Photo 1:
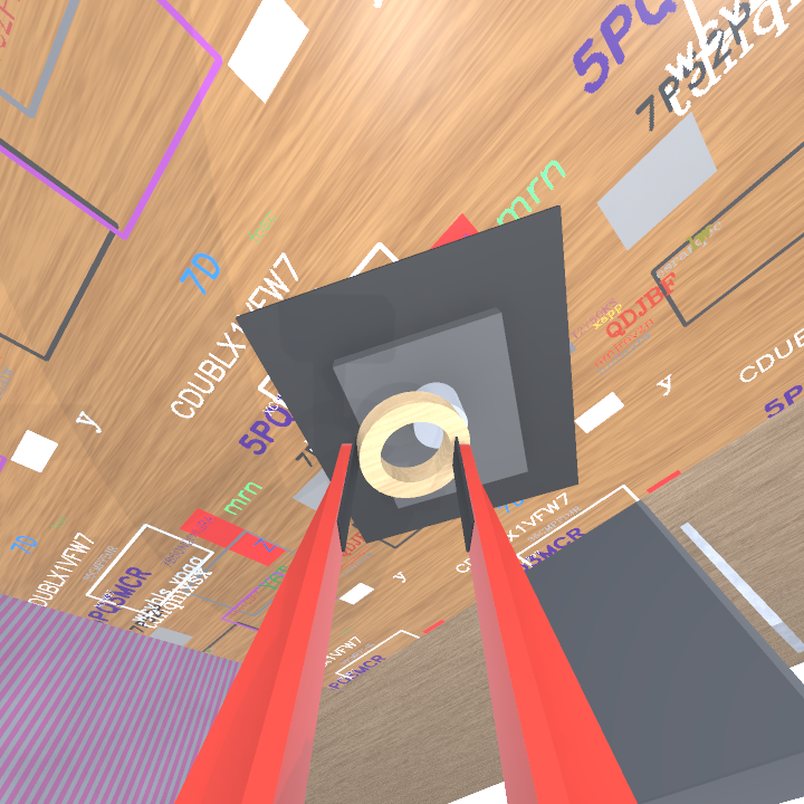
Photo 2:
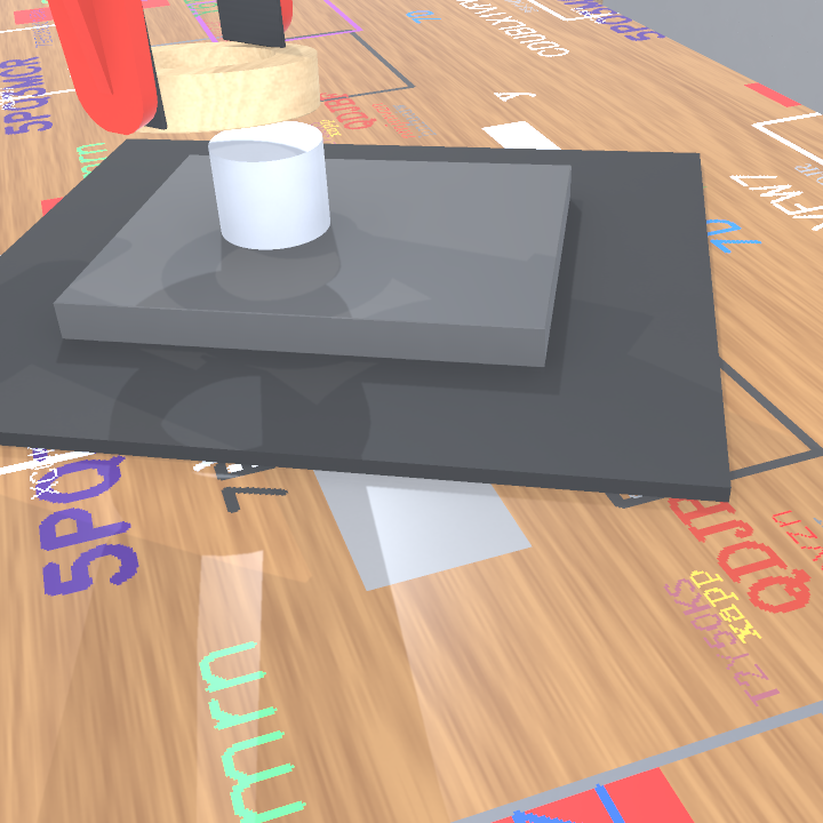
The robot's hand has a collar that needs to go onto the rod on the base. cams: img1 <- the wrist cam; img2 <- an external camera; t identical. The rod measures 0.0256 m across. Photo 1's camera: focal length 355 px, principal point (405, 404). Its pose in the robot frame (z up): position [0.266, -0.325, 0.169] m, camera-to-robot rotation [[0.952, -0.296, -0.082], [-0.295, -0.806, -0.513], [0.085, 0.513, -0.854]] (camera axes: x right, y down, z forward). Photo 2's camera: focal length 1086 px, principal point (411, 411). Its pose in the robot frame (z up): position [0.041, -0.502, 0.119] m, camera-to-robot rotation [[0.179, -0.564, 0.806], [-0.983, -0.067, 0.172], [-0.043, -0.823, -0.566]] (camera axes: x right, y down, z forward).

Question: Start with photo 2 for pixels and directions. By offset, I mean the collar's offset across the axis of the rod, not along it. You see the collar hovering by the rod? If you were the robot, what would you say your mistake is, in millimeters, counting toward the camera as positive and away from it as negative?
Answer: +11 mm

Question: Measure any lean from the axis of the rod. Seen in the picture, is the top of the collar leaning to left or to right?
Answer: right

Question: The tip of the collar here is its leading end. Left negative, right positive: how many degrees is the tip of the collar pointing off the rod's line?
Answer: -2°

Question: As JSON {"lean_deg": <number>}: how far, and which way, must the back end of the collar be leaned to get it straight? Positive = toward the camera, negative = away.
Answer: {"lean_deg": 8}
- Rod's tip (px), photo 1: (441, 426)
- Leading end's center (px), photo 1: (410, 439)
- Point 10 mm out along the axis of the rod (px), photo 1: (444, 439)
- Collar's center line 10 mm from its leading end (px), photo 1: (416, 452)
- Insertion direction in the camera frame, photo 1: [-0.09, -0.51, 0.85]
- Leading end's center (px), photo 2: (208, 110)
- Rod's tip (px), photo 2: (265, 140)
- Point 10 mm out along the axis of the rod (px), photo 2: (260, 96)
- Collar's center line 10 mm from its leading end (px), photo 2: (202, 60)
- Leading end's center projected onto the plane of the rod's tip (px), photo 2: (216, 164)
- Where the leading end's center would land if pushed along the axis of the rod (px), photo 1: (408, 424)

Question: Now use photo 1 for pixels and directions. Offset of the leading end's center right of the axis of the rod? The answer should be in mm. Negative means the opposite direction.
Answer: -15

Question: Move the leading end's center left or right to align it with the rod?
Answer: Right
